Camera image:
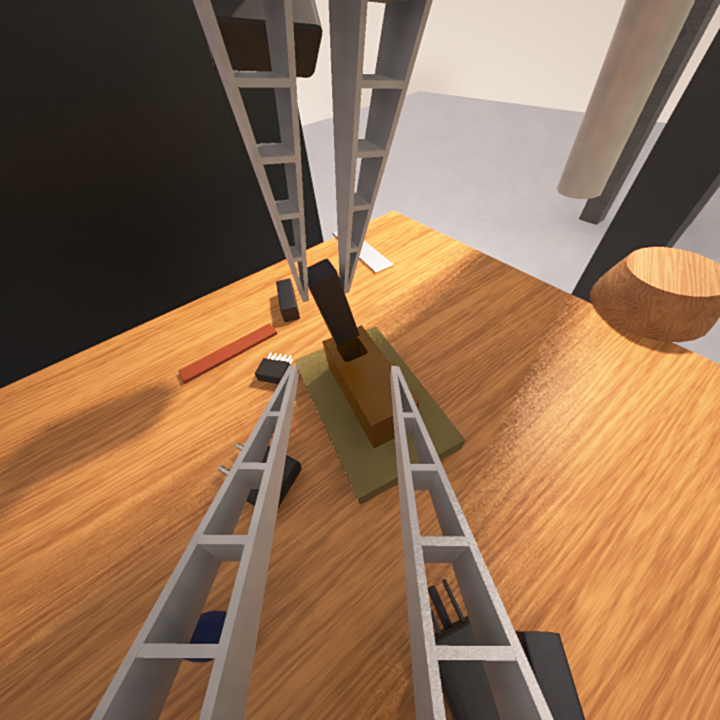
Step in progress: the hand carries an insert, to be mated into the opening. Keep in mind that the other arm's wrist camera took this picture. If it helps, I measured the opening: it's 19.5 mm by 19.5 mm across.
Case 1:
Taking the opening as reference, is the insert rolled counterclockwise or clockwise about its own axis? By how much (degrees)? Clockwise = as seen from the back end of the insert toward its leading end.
2 deg clockwise
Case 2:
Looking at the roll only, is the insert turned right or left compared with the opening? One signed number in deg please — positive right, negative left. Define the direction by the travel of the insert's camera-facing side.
-2
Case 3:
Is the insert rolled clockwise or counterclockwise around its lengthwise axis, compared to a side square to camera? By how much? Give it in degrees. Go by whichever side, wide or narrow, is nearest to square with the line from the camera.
6 deg counterclockwise
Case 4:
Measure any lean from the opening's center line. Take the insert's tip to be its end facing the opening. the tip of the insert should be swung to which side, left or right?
left
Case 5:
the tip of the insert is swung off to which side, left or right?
right
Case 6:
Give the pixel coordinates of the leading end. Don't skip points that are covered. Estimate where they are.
(344, 333)
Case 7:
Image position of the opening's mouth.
(351, 349)
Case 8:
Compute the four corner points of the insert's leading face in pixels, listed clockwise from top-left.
(328, 330), (350, 319), (360, 335), (337, 347)
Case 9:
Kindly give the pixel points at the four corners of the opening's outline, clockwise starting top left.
(334, 346), (357, 336), (369, 352), (345, 363)
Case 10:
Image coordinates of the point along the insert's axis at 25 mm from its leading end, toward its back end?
(333, 307)
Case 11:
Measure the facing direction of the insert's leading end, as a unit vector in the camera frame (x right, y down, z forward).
[0.24, 0.58, 0.78]
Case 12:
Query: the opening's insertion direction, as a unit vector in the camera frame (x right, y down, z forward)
[0.09, 0.64, 0.76]
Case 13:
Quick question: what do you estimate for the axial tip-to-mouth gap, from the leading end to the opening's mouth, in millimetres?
19.4
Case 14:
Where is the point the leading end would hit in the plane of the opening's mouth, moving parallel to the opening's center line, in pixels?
(347, 351)
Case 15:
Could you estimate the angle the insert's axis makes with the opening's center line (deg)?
9
